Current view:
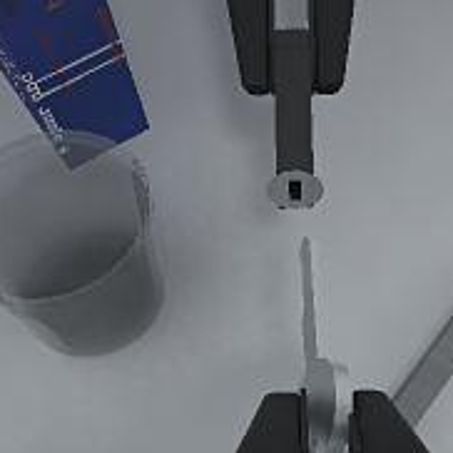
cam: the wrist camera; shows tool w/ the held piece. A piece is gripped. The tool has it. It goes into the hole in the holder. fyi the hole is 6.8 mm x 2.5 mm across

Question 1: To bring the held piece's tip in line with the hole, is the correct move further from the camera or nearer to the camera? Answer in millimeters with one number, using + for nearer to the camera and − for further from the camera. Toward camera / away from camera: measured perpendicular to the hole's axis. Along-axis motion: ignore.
1.2

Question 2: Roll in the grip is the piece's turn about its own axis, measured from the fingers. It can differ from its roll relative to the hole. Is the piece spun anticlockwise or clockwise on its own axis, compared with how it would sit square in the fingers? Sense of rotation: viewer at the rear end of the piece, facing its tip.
clockwise

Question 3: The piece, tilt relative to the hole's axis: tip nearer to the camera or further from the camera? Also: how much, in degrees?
10° further

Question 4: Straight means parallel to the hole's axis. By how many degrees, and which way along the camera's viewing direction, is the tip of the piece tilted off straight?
10° away from the camera

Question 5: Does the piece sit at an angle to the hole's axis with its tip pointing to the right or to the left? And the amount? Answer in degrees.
1° left

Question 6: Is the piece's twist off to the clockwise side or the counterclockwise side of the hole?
clockwise
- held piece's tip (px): (307, 239)
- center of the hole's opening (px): (295, 190)
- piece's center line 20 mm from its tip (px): (312, 313)
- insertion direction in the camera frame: [-0.03, -0.91, 0.41]
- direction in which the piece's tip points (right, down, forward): [-0.05, -0.83, 0.55]
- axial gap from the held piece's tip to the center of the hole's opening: 12.0 mm
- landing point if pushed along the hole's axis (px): (306, 193)
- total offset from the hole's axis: 2.6 mm
